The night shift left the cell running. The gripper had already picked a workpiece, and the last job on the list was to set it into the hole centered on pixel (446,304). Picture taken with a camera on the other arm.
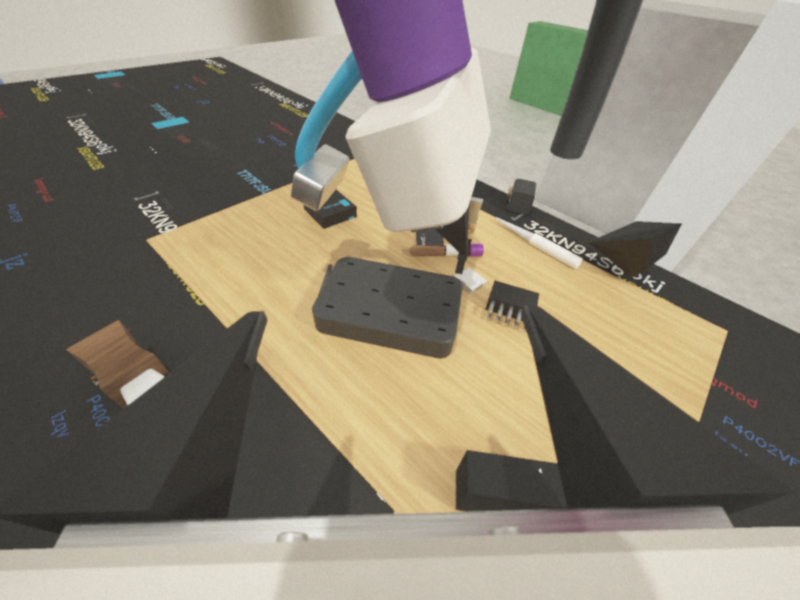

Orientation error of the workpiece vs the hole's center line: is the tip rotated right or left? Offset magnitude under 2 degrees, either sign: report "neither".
neither

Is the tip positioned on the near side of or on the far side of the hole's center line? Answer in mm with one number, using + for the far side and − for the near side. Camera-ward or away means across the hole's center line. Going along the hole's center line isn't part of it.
31

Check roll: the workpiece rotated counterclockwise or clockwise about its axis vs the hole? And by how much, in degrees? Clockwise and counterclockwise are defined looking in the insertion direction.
Hard to tell from this view: somewhere between 29 degrees clockwise and 12 degrees counterclockwise. I'd look again from closer, or from another side.

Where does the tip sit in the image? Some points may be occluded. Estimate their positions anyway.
(458, 273)

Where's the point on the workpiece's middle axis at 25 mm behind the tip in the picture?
(464, 250)

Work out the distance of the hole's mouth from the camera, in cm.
28.8 cm

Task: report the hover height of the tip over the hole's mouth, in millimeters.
9

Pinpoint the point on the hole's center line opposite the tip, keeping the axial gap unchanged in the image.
(448, 296)

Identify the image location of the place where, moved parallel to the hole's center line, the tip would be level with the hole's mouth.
(456, 281)

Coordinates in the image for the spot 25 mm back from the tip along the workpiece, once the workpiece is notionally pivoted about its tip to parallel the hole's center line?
(464, 250)

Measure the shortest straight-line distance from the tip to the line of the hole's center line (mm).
31
